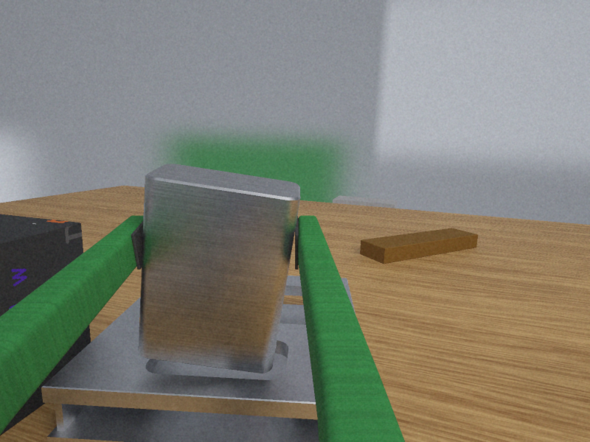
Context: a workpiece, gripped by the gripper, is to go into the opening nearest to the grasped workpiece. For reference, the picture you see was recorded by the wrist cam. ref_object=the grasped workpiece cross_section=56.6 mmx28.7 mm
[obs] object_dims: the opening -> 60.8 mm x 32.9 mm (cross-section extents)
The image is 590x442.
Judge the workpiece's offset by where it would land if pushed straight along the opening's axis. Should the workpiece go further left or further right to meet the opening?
right
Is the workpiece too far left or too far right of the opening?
left
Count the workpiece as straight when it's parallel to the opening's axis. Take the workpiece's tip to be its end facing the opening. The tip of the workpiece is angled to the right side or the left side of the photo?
It is angled to the left side.
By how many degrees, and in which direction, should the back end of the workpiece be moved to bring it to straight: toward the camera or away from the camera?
7°, away from the camera
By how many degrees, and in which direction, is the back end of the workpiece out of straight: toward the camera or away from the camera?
7°, toward the camera
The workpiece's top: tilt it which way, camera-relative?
Away from the camera.
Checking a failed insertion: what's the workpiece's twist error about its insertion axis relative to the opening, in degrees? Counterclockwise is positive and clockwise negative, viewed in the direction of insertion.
3°
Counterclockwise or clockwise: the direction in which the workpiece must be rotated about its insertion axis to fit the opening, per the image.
clockwise
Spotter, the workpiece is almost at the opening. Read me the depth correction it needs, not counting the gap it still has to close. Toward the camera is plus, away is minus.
-2.1 mm
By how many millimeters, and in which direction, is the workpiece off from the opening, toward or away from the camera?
2.1 mm toward the camera
